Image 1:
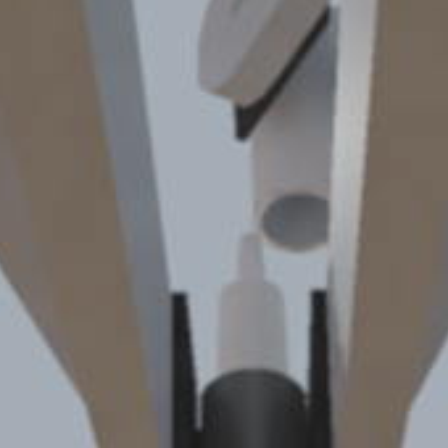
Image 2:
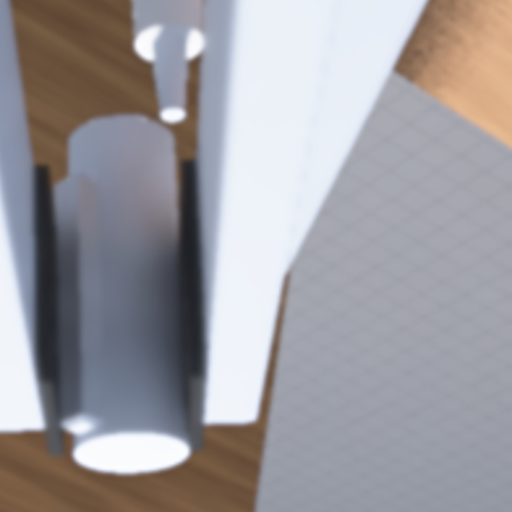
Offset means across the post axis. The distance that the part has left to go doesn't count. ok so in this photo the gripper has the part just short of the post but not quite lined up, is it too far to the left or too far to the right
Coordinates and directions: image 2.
too far to the left
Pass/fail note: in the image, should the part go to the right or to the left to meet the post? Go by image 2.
To the right
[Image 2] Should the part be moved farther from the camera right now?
Yes
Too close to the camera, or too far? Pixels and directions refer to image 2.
Too close.
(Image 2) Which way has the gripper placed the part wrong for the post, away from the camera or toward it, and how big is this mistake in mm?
Toward the camera, 2 mm.
